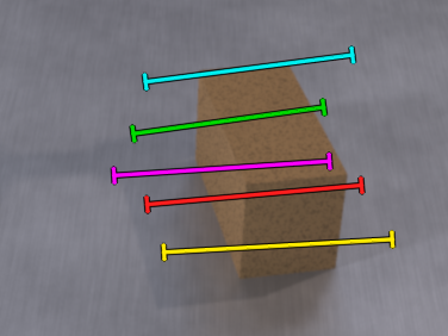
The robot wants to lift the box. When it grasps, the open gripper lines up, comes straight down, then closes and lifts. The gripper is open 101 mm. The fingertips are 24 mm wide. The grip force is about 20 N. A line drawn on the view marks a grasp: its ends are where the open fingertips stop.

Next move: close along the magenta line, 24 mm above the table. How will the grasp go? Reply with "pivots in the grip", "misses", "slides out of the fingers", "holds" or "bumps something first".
holds
